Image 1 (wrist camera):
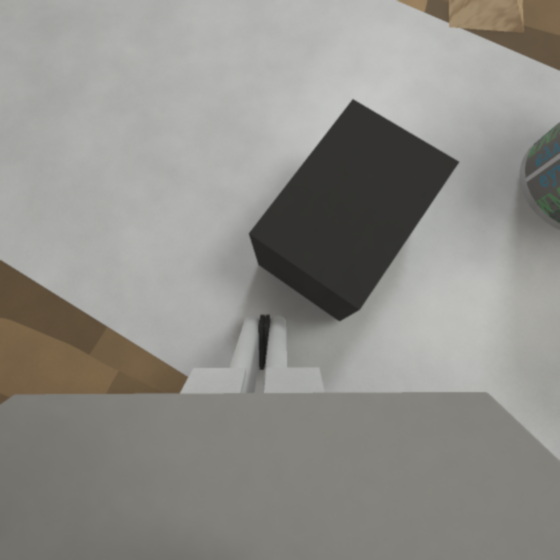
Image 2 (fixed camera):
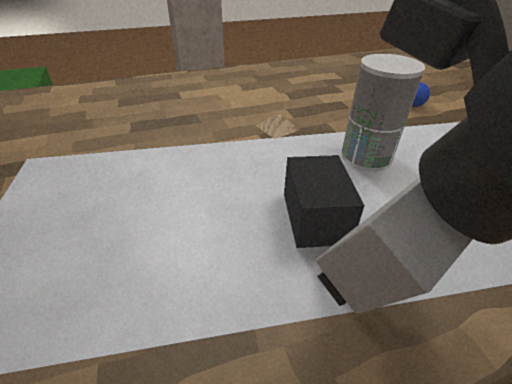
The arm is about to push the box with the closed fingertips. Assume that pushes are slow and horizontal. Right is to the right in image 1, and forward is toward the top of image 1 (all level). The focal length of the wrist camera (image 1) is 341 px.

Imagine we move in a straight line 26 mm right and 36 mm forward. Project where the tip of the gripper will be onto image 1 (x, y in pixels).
(314, 268)

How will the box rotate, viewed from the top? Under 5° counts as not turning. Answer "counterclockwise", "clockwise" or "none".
none
